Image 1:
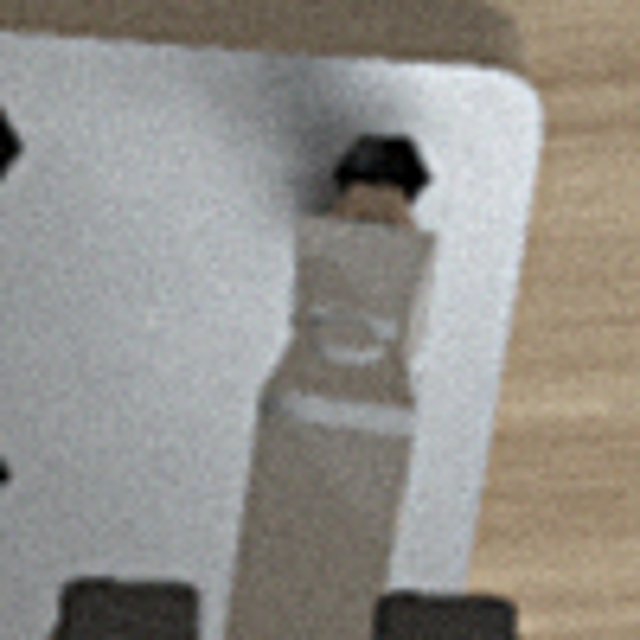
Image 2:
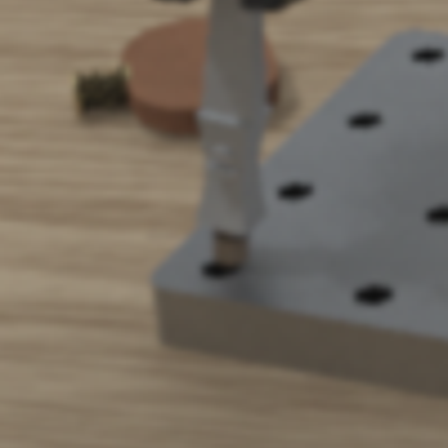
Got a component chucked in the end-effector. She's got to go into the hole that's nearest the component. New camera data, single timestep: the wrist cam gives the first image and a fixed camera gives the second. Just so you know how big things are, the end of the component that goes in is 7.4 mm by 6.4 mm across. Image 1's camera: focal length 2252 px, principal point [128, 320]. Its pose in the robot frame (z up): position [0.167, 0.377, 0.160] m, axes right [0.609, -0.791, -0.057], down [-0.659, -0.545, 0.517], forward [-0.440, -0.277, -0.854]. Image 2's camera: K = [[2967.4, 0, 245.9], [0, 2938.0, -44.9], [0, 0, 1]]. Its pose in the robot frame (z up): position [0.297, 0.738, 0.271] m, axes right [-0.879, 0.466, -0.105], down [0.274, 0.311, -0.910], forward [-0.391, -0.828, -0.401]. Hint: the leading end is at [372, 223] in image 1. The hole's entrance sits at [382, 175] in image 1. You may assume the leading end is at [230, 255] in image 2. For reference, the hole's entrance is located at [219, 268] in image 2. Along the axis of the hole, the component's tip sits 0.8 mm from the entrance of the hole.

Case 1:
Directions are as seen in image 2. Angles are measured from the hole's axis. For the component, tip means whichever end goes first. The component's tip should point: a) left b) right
b

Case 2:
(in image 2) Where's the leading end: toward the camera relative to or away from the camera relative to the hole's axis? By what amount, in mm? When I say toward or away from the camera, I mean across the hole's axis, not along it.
3 mm away

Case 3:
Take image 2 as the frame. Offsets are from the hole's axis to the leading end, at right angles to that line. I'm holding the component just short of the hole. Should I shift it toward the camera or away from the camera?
I should shift it toward the camera.

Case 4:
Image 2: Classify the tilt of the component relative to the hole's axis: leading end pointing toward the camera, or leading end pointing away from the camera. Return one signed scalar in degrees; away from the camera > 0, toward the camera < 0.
1
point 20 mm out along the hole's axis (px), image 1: [394, 316]
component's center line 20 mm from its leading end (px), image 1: [345, 378]
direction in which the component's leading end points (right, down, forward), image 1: [0.18, -0.55, 0.82]
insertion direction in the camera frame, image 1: [0.06, -0.52, 0.85]
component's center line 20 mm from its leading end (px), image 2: [232, 155]
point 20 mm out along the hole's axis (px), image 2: [207, 169]
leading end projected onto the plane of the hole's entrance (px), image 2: [230, 259]
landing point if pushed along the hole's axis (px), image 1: [372, 218]
